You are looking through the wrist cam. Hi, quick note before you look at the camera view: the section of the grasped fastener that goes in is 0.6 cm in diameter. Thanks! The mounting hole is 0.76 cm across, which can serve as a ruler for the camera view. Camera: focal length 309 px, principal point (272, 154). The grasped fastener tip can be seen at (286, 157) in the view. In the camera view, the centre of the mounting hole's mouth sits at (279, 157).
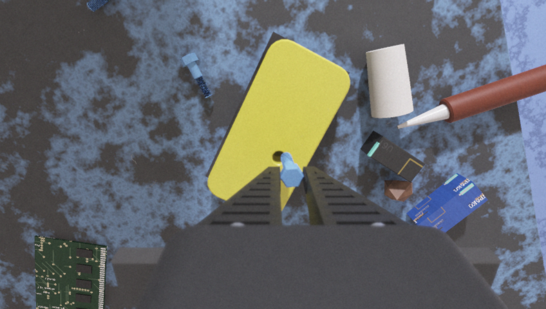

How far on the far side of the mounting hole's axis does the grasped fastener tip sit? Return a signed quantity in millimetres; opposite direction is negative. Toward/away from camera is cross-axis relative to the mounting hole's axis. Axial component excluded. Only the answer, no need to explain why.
-1.5
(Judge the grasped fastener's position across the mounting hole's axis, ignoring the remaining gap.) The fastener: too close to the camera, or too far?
Too close
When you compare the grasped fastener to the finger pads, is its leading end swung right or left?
left
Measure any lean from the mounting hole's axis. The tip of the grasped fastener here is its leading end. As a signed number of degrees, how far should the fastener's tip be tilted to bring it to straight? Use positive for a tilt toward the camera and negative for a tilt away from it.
-2°
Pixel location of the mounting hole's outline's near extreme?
(277, 151)
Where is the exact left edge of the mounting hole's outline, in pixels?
(272, 159)
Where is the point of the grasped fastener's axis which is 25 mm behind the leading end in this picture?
(291, 174)
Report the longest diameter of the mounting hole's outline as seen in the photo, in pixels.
14 px
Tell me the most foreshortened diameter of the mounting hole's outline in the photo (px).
13 px
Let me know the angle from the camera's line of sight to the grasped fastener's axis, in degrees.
19 deg
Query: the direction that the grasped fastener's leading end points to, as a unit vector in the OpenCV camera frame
[-0.05, -0.30, 0.95]
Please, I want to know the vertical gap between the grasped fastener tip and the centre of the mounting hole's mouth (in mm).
6.4 mm
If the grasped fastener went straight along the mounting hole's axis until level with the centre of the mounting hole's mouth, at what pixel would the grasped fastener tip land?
(285, 154)
